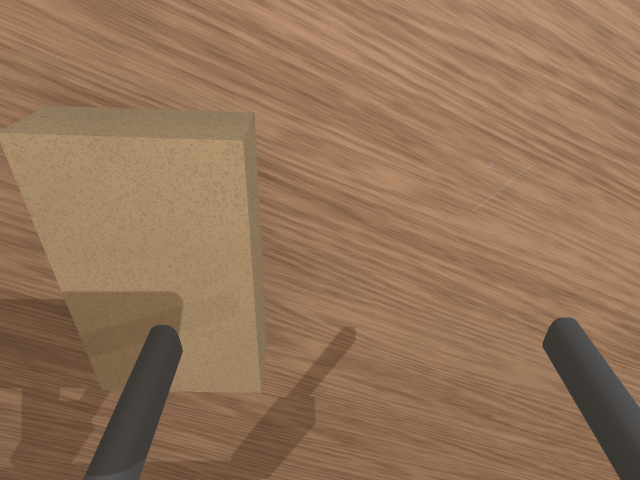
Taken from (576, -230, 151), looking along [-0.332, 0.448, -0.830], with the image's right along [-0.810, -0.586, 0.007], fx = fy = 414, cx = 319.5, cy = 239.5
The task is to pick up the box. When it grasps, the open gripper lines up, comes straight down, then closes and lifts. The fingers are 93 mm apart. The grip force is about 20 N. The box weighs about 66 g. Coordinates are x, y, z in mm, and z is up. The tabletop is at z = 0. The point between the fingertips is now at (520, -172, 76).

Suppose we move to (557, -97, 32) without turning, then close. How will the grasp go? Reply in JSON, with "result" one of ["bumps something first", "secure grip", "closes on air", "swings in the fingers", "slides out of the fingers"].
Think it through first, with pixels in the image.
Open fingertips: (44, 321) and (277, 317)
Their height above the table: 32 mm
Way in: clear.
Between the pads: nothing. They close 3 mm short of it.
Answer: {"result": "closes on air"}

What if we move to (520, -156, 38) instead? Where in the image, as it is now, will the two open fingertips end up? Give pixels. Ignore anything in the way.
(191, 281) and (456, 276)

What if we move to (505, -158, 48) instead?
(227, 316) and (500, 311)
